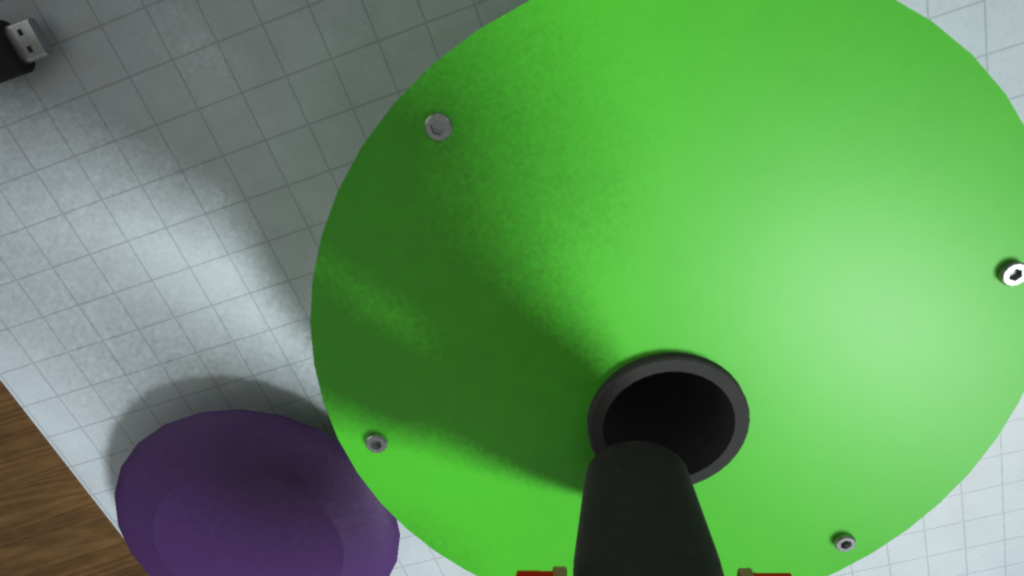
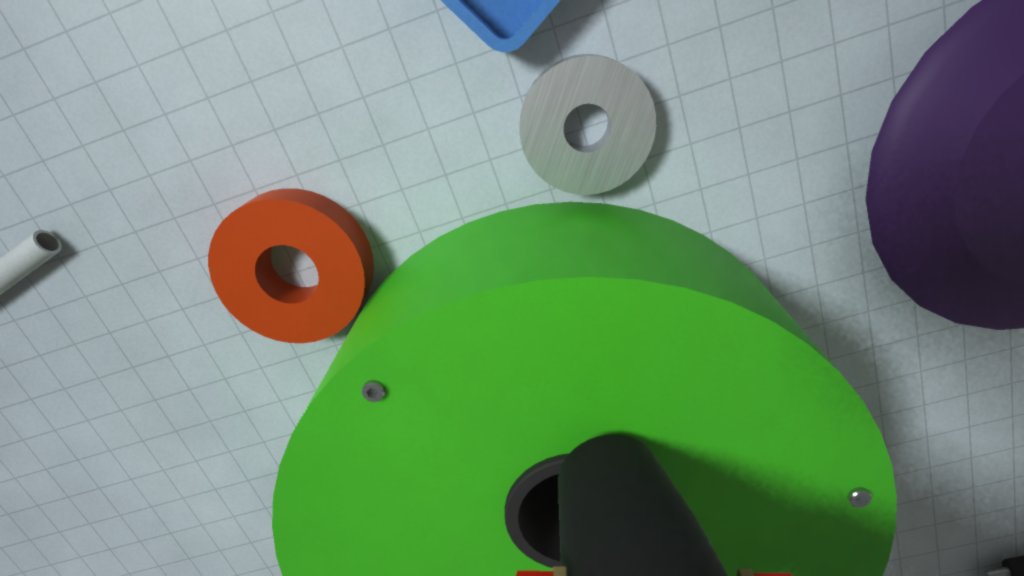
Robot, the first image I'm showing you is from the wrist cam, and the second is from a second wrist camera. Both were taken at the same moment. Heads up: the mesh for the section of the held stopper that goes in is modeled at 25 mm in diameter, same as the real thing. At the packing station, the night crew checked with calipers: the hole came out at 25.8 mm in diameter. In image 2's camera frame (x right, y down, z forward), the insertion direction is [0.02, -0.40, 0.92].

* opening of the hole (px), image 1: (668, 427)
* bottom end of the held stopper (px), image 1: (636, 480)
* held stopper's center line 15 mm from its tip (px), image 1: (643, 541)
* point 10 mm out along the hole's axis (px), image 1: (680, 461)
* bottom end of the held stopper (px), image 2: (608, 478)
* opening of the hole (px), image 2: (578, 518)
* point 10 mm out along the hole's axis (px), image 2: (582, 556)
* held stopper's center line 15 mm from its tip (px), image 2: (625, 531)
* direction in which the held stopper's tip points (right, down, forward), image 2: [-0.05, -0.33, 0.94]
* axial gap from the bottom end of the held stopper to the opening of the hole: 1.2 mm
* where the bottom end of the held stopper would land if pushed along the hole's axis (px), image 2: (608, 474)
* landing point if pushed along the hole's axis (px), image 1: (635, 476)

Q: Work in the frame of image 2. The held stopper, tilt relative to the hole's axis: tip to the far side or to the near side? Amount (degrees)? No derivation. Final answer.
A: 3° to the far side

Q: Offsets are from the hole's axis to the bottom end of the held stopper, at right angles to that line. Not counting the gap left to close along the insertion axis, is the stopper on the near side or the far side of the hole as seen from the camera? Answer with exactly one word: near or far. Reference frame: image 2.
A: near

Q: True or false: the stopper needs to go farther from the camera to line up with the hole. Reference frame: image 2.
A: True

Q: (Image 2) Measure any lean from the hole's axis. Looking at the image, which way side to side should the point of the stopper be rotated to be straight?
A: Right
